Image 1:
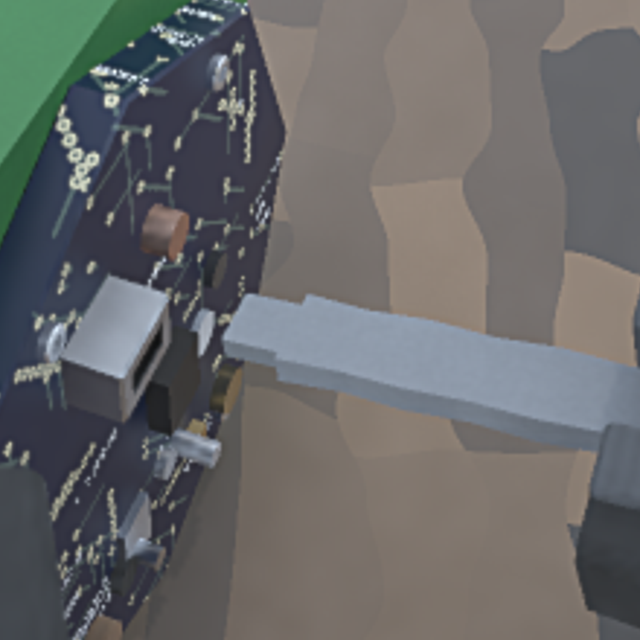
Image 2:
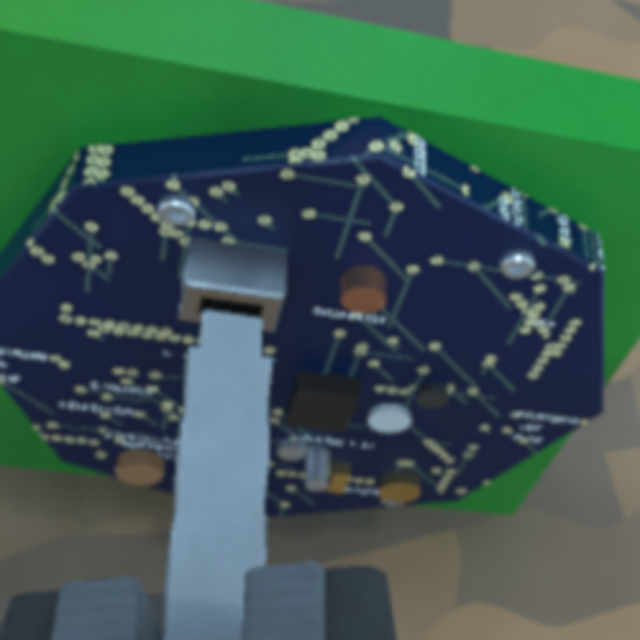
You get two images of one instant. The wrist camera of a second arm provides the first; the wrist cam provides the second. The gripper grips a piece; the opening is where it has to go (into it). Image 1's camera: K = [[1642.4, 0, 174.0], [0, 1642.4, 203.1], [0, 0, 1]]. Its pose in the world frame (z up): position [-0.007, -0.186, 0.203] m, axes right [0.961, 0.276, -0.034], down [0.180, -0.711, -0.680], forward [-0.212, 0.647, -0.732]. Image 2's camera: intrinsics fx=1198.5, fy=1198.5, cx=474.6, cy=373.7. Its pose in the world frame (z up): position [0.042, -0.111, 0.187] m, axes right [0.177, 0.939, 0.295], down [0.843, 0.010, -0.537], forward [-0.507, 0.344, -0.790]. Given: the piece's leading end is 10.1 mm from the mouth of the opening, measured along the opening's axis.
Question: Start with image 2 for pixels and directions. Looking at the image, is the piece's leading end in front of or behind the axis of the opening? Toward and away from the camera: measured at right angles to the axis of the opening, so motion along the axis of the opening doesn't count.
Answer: in front
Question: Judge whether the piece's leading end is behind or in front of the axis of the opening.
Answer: in front
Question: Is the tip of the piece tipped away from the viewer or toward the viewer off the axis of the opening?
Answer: away
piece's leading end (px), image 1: (235, 323)
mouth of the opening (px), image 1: (148, 359)
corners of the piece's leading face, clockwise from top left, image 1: (246, 292), (249, 309), (224, 355), (221, 339)
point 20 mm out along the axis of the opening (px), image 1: (333, 420)
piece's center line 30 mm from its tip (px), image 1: (549, 394)
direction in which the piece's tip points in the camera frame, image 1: [-0.90, -0.18, 0.40]
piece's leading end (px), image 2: (231, 321)
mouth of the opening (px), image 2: (230, 309)
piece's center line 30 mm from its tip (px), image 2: (216, 561)
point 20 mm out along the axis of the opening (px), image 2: (219, 456)
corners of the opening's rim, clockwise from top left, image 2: (202, 297), (262, 305), (258, 320), (199, 312)
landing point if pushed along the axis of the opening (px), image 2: (237, 248)
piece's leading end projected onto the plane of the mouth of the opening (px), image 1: (139, 292)
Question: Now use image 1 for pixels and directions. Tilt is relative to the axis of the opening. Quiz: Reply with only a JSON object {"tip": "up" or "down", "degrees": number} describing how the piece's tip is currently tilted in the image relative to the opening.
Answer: {"tip": "down", "degrees": 4.7}
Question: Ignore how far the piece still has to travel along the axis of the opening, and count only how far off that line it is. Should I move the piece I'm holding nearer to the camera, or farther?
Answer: I should move it farther.
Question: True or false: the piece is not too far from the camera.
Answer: True
